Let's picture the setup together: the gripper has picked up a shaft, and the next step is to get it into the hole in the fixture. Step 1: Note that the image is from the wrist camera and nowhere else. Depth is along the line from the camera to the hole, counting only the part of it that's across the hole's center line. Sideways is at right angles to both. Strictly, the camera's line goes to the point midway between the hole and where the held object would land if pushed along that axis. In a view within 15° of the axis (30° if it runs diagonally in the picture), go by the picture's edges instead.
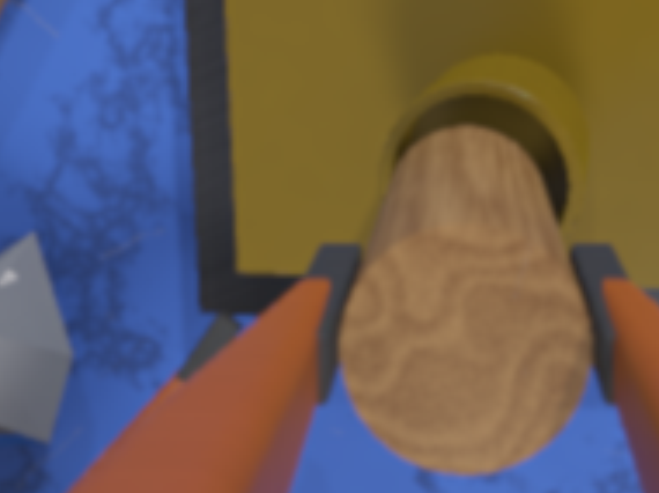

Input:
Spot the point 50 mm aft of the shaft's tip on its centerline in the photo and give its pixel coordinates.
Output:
(465, 296)
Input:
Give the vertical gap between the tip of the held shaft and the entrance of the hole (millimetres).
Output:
5.5 mm
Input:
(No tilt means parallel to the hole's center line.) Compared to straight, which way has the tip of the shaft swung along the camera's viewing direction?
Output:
Away from the camera
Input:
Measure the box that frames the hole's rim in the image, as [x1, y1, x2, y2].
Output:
[391, 94, 569, 271]
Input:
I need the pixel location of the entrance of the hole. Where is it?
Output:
(478, 183)
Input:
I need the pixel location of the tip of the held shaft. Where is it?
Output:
(465, 206)
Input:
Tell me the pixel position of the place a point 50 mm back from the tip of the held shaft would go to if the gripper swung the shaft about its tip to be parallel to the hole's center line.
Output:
(405, 320)
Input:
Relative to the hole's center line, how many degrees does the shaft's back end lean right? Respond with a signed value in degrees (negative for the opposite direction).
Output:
7
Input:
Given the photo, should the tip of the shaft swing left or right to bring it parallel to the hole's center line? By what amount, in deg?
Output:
Right, 7°
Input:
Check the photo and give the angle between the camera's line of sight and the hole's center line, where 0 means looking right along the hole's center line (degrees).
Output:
19°
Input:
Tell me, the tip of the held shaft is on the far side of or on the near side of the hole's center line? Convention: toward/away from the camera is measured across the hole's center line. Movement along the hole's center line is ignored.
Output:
Far side
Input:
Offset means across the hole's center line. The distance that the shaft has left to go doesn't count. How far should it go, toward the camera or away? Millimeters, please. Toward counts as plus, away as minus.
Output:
+3.4 mm
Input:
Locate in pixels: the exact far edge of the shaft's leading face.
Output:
(429, 277)
